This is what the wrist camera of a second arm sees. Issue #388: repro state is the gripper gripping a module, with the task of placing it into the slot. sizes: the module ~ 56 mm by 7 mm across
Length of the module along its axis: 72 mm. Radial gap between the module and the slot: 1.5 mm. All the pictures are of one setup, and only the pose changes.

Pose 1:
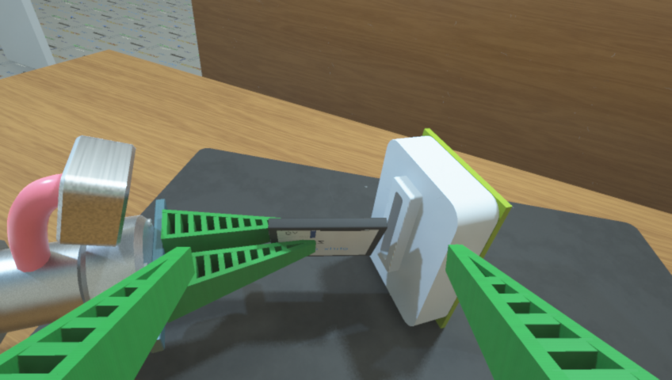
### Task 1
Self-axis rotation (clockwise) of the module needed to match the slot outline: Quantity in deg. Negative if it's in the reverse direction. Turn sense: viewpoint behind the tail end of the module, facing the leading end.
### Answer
-23

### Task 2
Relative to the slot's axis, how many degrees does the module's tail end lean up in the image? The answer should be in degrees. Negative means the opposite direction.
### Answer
10

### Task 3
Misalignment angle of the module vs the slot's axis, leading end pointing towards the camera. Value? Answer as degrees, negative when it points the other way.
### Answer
11

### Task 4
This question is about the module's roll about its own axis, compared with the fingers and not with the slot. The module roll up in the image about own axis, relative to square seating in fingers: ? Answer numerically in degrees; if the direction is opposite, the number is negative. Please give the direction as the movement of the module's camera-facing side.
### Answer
-22
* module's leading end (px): (377, 238)
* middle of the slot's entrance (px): (390, 227)
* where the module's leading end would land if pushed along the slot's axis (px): (391, 235)
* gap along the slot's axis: 10.1 mm

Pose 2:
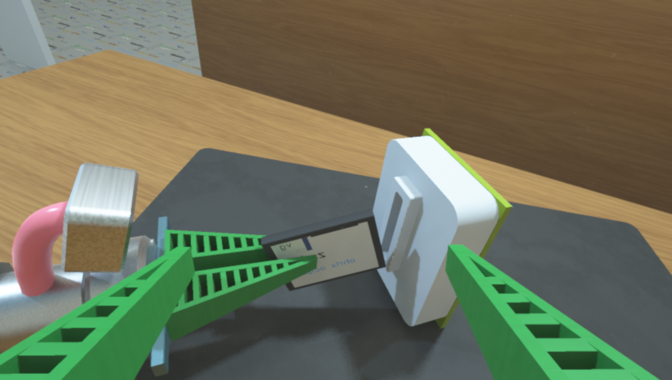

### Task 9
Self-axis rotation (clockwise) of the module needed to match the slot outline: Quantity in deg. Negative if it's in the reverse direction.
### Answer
0

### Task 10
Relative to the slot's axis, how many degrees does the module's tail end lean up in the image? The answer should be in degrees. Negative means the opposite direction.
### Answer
-3

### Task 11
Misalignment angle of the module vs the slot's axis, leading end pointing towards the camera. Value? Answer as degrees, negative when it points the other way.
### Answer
22

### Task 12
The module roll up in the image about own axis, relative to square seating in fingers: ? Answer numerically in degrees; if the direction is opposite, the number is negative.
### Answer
2
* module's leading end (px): (379, 239)
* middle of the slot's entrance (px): (390, 227)
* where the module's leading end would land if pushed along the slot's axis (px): (395, 236)
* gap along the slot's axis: 11.8 mm

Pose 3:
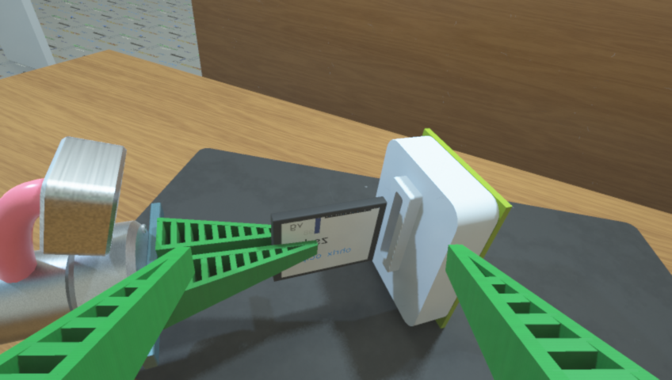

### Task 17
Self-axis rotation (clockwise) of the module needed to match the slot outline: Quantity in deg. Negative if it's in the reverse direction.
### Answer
0

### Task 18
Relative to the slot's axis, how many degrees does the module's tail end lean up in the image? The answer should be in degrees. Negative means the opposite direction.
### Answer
0

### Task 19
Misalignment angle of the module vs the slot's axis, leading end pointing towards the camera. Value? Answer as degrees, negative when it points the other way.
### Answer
0

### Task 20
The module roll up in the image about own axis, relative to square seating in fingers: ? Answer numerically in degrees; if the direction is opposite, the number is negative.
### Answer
0
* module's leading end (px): (377, 230)
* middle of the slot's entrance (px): (390, 227)
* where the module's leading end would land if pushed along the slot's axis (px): (390, 227)
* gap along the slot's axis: 9.9 mm

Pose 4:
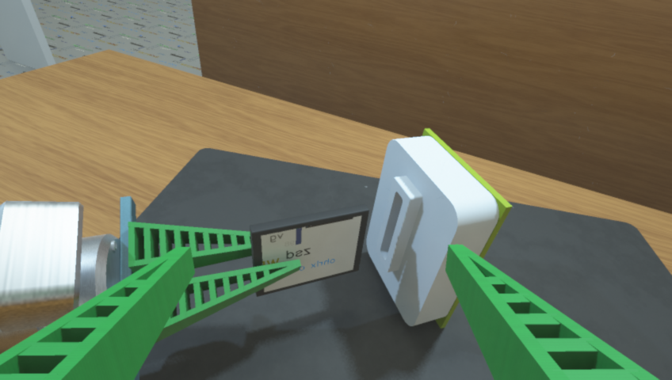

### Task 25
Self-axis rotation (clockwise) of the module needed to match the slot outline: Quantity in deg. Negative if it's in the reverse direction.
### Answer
3

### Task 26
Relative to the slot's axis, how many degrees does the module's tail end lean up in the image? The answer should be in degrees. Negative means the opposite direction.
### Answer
-1

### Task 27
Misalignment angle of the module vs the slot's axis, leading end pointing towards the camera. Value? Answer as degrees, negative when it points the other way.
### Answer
-1

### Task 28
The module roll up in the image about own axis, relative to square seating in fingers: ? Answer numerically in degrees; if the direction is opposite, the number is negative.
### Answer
25
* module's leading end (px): (361, 239)
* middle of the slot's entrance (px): (390, 227)
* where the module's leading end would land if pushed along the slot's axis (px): (391, 233)
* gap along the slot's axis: 22.4 mm

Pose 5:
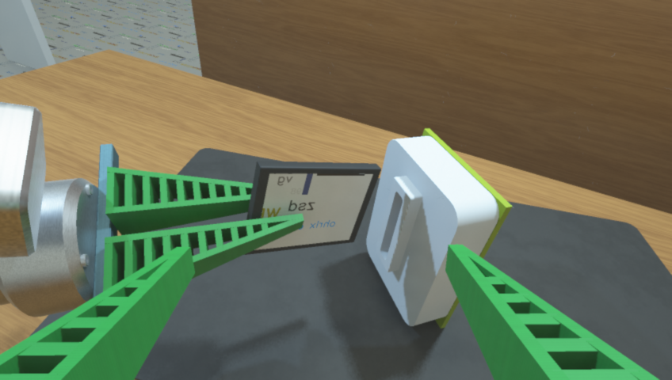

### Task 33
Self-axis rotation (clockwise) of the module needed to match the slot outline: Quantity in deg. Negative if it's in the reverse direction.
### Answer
4

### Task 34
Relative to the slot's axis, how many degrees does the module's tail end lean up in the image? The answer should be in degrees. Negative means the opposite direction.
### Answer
5

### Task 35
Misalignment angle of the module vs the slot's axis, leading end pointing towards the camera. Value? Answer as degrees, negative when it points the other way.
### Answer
-13

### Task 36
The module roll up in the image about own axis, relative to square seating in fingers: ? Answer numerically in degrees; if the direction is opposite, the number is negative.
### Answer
24
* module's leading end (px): (364, 204)
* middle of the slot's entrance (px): (390, 227)
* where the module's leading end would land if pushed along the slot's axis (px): (398, 199)
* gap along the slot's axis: 24.0 mm

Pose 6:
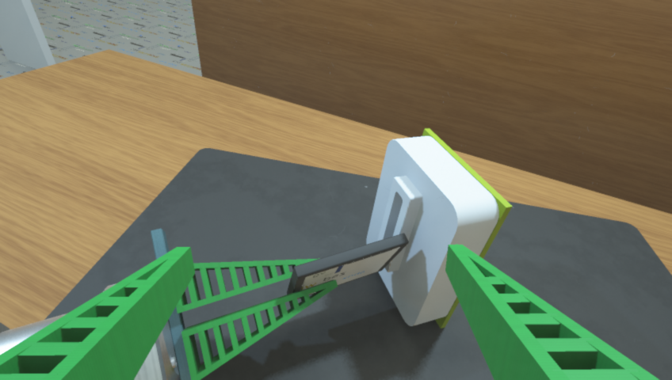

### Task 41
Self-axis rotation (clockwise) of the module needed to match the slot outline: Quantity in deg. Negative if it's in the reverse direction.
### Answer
-21

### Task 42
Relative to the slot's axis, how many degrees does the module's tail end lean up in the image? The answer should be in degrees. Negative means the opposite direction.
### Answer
-5

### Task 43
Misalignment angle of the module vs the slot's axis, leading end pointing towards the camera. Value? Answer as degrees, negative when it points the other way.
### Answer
-1

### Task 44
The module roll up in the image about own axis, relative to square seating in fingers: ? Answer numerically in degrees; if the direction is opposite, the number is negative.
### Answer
16
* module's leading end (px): (392, 253)
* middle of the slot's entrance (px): (390, 227)
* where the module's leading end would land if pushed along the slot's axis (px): (394, 252)
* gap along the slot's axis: 2.2 mm

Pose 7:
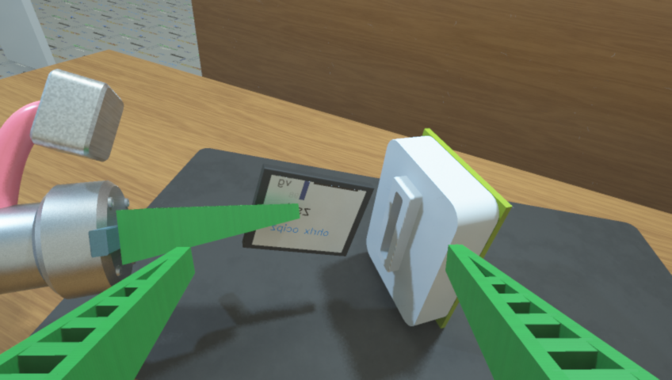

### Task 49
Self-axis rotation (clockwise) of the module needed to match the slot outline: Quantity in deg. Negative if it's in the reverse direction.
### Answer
10

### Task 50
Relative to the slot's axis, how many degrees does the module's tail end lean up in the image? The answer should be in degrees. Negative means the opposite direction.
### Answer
15

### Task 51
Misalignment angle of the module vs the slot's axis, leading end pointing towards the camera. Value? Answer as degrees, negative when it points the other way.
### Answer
-8

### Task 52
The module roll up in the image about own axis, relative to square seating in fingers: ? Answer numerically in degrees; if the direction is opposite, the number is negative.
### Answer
-30
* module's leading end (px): (357, 221)
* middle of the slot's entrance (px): (390, 227)
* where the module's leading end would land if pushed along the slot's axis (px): (386, 216)
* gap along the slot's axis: 21.7 mm

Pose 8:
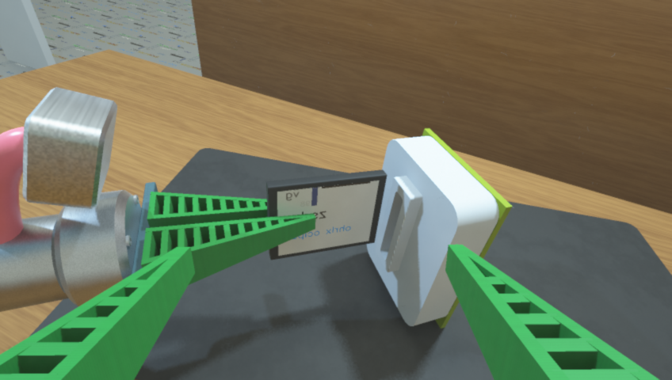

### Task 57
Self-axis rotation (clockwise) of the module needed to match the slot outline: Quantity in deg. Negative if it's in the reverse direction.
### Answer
5

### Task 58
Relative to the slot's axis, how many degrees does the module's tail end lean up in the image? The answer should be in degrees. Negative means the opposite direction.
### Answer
2

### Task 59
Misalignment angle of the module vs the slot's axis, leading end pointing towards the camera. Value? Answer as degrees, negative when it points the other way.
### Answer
1

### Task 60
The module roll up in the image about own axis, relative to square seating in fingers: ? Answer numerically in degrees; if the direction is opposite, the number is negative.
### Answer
0
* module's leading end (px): (378, 208)
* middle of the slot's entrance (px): (390, 227)
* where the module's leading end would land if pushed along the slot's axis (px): (393, 205)
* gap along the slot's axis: 10.7 mm
